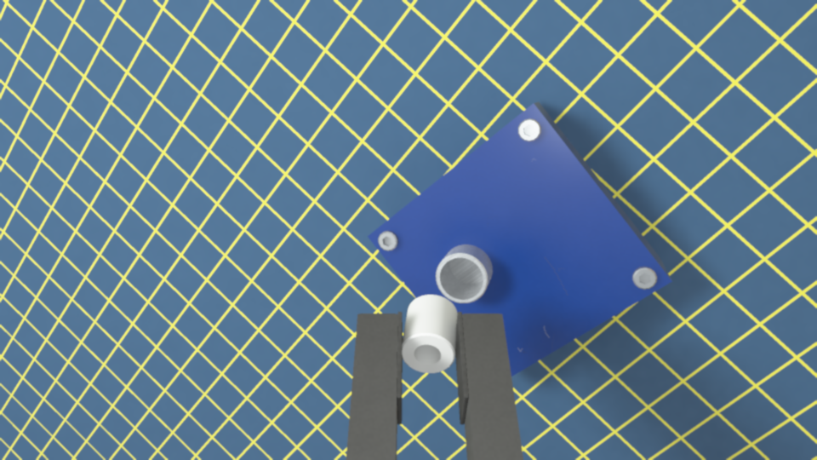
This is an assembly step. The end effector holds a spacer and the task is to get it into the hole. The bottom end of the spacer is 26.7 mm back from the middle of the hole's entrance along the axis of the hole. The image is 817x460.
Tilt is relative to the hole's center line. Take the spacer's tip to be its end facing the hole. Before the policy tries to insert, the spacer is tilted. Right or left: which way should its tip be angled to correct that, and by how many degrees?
Right, 9 degrees

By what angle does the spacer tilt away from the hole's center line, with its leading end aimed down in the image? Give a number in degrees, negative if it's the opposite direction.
-18

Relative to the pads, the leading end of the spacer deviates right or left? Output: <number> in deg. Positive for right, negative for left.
7

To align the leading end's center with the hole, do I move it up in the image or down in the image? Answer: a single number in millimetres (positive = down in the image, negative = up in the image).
-1

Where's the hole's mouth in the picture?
[461, 278]

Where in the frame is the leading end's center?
[432, 314]

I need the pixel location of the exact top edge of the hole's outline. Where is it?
[461, 257]

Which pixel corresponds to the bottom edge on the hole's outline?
[460, 299]

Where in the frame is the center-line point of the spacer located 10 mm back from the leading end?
[429, 340]

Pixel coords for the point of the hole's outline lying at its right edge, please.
[483, 280]

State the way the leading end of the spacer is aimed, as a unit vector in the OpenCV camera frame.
[0.11, -0.53, 0.84]

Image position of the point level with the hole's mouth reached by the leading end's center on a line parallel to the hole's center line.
[453, 282]
